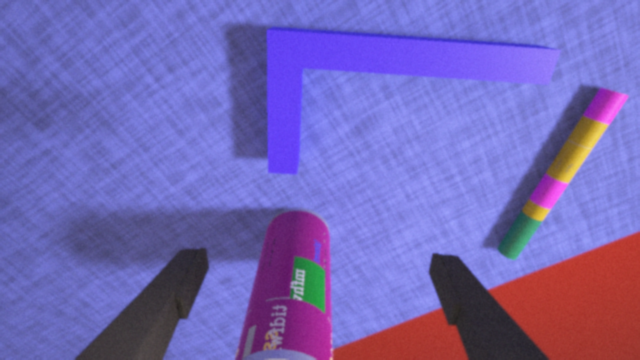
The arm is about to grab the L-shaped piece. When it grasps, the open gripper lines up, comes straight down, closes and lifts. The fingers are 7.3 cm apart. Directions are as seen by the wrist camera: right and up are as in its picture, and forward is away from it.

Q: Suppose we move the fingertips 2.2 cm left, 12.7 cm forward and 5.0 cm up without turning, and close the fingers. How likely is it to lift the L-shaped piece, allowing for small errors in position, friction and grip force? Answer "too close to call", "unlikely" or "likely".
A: likely

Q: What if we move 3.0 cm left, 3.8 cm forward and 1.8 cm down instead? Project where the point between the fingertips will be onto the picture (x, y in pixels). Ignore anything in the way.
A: (250, 281)

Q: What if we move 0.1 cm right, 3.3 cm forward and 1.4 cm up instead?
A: (322, 208)

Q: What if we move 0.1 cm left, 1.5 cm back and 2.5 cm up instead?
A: (314, 183)

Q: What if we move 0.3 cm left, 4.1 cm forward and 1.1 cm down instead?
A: (312, 263)
